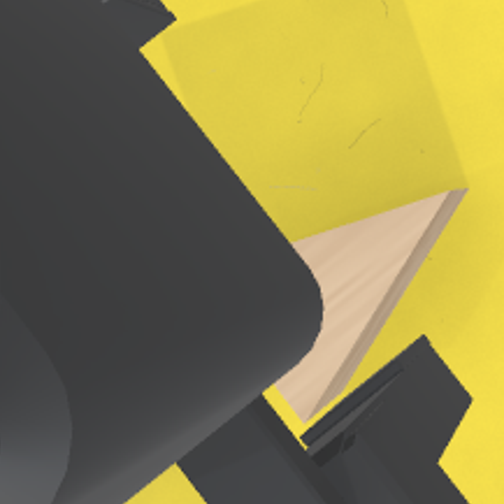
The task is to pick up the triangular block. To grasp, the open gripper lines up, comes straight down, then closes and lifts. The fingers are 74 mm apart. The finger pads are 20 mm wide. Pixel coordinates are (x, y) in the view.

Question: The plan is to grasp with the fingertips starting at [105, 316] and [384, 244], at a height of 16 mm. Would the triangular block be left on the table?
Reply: Yes.
